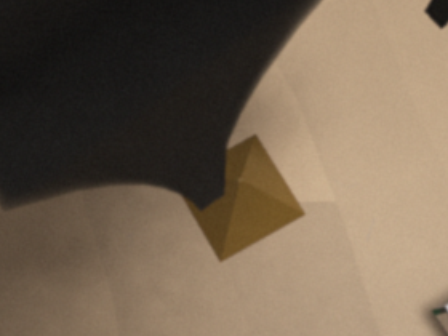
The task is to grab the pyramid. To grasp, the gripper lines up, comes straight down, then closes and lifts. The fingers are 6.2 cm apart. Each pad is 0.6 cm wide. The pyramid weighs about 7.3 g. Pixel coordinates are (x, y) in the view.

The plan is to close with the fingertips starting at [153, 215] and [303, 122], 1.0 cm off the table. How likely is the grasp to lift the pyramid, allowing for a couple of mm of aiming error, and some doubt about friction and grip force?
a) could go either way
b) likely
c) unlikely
c
